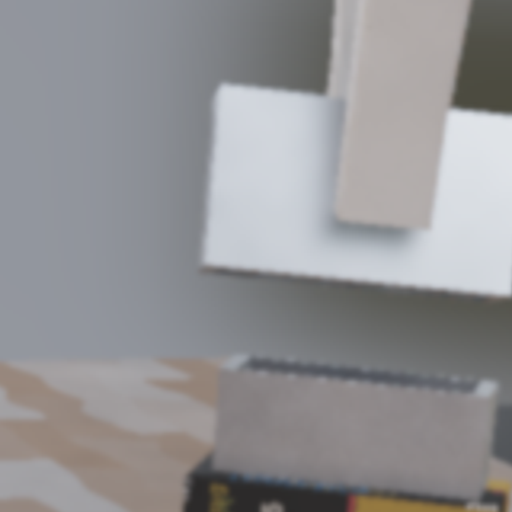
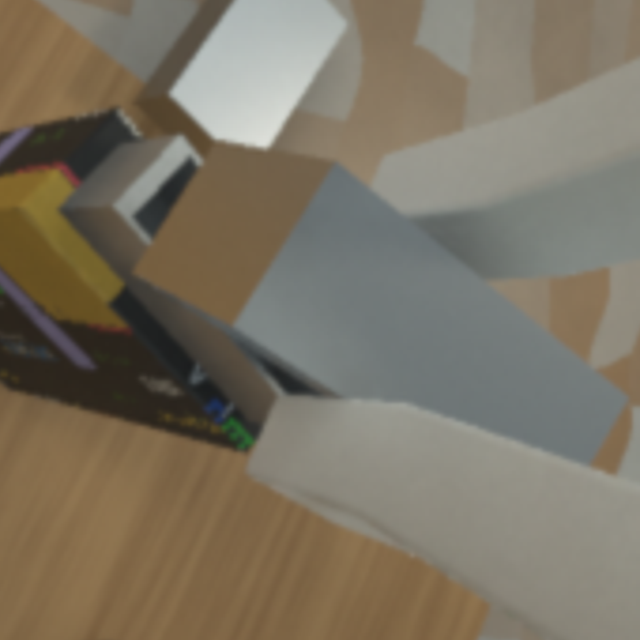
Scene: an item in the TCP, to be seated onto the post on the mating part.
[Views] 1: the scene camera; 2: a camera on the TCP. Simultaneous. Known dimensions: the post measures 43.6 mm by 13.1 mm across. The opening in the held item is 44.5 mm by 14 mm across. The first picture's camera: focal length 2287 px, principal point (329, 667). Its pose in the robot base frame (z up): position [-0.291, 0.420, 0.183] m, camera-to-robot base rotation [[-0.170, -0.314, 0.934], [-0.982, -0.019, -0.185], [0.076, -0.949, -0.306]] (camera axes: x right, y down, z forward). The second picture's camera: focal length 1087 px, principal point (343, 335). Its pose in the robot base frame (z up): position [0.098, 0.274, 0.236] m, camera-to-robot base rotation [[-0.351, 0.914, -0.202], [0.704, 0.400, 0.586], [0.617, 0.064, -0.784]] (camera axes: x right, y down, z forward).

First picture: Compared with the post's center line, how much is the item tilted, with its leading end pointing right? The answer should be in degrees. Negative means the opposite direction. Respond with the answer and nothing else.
-1

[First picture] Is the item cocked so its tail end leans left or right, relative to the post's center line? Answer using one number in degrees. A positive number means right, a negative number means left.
1

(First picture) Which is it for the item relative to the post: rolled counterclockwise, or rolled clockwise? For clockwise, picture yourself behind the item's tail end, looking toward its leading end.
Counterclockwise

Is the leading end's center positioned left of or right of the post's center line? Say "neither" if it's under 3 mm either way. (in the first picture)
neither
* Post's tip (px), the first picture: (359, 375)
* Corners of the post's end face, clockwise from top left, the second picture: (180, 134), (366, 366), (314, 435), (113, 205)
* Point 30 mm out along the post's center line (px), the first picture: (374, 186)
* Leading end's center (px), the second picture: (325, 310)
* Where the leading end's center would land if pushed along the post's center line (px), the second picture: (261, 306)
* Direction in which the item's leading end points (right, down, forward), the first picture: [-0.09, 0.99, 0.10]
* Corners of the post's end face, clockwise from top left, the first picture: (218, 367), (235, 354), (497, 382), (489, 396)
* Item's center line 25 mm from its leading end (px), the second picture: (441, 360)
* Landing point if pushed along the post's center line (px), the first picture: (345, 373)

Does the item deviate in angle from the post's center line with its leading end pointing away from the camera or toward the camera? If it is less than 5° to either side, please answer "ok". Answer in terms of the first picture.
Toward

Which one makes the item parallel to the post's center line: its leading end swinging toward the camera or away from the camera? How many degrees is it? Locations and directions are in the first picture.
Away, 12°
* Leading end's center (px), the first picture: (352, 284)
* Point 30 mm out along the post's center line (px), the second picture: (399, 302)
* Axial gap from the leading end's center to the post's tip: 14.3 mm
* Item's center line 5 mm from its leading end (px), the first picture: (355, 253)
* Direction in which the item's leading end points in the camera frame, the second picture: [-0.49, -0.23, 0.84]
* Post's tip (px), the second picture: (251, 293)
